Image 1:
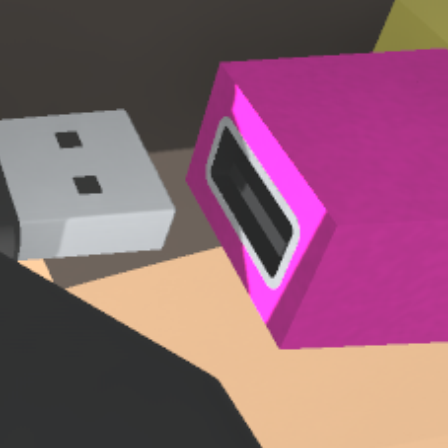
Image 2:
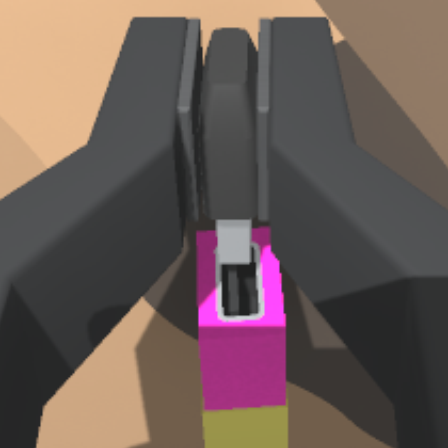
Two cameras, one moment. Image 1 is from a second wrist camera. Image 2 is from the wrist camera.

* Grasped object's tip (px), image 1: (144, 176)
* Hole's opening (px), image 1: (248, 198)
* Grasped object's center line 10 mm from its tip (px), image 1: (19, 187)
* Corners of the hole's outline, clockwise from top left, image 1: (225, 123), (295, 229), (273, 281), (209, 173)
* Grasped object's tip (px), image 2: (236, 231)
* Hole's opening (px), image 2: (239, 280)
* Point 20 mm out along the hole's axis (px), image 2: (235, 183)
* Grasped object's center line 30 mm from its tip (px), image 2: (229, 75)
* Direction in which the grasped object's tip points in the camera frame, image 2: [0.00, 0.77, 0.63]
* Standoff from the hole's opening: 6.7 mm
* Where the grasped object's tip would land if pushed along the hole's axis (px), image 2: (237, 261)
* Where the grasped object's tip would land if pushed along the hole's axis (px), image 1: (230, 171)

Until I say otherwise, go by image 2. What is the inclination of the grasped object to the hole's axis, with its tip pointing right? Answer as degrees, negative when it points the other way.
0

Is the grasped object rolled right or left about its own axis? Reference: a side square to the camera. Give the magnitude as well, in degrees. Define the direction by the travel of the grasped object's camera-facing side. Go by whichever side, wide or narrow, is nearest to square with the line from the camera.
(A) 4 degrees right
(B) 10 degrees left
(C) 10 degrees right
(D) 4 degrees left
D

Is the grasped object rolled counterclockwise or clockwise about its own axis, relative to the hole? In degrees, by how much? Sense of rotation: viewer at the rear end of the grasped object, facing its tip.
Clockwise, 5 degrees

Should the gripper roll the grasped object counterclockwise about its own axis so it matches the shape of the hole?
Yes

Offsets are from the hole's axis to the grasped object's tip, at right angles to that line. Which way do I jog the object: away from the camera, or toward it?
toward

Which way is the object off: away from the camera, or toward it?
away

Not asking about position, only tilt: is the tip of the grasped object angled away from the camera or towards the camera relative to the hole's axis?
Away

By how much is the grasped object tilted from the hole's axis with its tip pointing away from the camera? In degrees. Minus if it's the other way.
2
